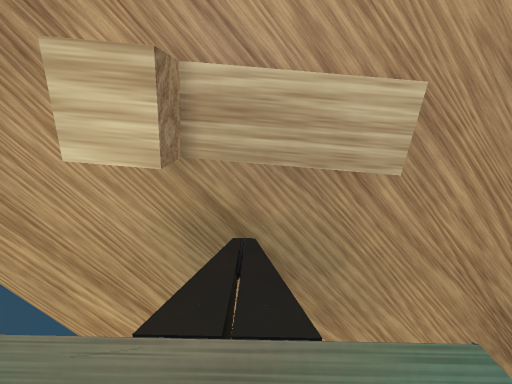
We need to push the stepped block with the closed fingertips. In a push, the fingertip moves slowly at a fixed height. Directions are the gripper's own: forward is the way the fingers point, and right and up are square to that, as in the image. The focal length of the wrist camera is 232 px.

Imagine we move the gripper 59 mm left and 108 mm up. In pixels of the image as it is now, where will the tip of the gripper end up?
[114, 37]

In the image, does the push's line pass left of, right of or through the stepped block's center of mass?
Left of it

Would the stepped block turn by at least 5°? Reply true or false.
true
